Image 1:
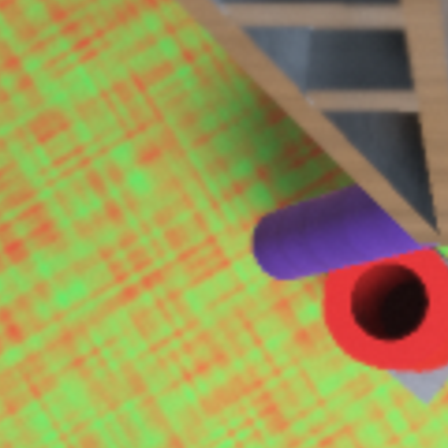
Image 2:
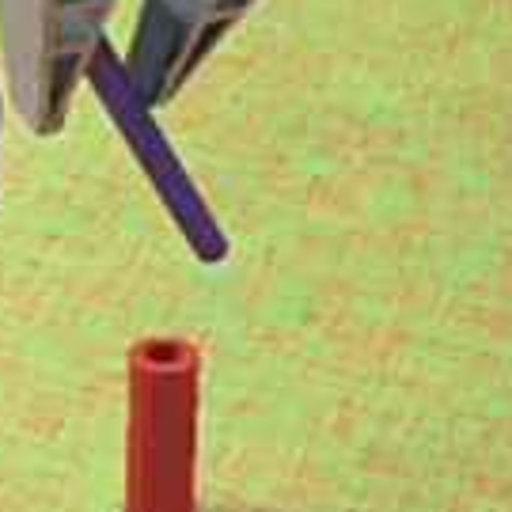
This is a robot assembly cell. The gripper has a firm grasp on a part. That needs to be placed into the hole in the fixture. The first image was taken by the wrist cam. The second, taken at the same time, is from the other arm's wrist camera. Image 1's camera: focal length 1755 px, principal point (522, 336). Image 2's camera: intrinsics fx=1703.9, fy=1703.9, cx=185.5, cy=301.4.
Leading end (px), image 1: (284, 244)
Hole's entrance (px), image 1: (389, 302)
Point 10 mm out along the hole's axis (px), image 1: (379, 297)
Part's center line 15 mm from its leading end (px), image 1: (360, 223)
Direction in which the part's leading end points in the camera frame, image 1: [-0.52, 0.07, 0.85]
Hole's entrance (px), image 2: (163, 353)
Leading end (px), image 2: (212, 249)
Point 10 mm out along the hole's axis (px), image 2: (165, 306)
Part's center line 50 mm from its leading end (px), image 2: (99, 62)
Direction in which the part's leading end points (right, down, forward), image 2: [0.37, 0.57, 0.73]
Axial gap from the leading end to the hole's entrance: 21 mm
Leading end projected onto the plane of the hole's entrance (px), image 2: (207, 351)
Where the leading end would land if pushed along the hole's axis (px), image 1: (317, 261)
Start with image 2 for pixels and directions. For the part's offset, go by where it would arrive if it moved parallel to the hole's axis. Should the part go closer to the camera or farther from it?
Closer
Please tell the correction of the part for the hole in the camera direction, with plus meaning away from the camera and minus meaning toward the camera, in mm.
-1 mm
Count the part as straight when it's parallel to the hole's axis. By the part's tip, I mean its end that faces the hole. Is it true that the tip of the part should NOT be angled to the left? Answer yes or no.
no
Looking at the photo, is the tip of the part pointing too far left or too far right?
It's pointing too far right.
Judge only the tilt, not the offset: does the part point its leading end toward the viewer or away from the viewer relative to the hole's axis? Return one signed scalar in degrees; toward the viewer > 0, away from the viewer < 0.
-24
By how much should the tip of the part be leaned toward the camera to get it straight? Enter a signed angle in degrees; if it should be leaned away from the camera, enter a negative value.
24°
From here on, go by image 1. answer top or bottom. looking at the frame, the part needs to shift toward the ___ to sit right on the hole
bottom
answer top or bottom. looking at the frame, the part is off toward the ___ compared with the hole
top
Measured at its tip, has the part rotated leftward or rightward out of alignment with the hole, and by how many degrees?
Leftward, 33°
